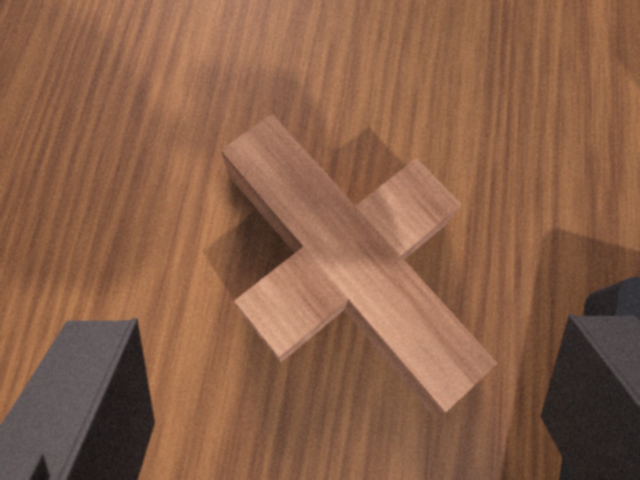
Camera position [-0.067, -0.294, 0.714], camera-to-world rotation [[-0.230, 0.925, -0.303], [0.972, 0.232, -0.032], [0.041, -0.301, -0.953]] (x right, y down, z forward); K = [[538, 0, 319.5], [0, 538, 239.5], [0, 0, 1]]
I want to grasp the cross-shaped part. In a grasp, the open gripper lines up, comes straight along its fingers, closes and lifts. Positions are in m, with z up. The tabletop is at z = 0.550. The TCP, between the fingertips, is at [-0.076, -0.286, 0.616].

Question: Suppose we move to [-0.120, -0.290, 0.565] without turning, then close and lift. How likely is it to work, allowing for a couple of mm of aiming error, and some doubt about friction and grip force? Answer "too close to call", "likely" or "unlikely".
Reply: unlikely

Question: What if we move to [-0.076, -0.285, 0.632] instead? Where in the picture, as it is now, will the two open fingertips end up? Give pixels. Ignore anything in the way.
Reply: [127, 368] and [609, 362]

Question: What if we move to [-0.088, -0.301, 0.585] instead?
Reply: [140, 315] and [440, 312]
